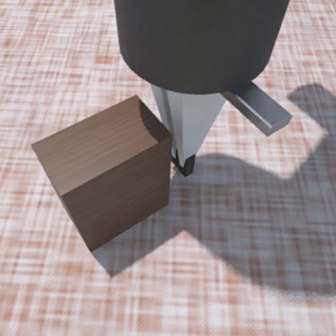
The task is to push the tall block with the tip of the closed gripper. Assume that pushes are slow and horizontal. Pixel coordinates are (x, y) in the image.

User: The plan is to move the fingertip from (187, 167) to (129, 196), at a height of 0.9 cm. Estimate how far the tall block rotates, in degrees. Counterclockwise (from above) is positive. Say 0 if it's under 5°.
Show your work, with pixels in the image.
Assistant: In the image, it goes mostly left.
The center of mass is at (111, 179). Projected to the push's height, it's at (116, 202).
The push's line passes through the center of mass.
Pushing left, through the center of mass, slides it with almost no turn.
Answer: 0
